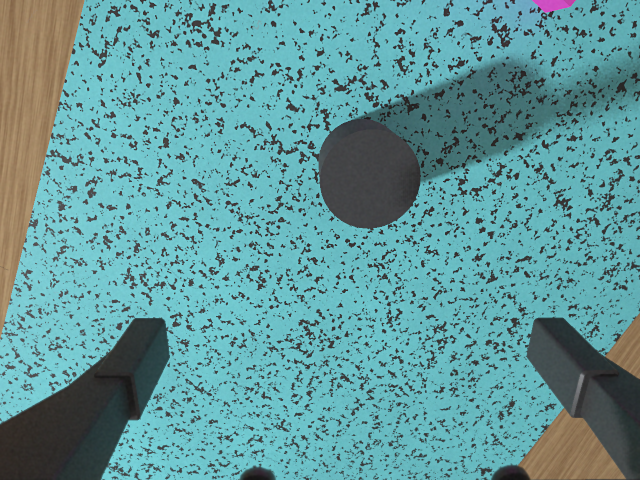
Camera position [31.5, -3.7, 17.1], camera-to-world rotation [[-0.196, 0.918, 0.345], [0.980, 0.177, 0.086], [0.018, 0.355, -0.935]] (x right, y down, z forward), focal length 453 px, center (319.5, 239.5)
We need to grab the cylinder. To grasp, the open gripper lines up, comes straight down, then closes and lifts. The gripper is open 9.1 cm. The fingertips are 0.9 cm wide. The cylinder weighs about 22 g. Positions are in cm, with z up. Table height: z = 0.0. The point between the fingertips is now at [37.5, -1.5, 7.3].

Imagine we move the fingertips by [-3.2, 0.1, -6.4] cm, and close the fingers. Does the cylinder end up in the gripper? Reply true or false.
true

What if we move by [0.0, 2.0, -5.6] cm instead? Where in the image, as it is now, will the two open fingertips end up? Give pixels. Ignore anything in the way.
[267, 262] and [511, 262]

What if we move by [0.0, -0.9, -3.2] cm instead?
[168, 277] and [455, 277]

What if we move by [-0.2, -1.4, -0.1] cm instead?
[111, 320] and [477, 319]

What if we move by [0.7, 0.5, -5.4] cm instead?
[224, 275] and [470, 275]
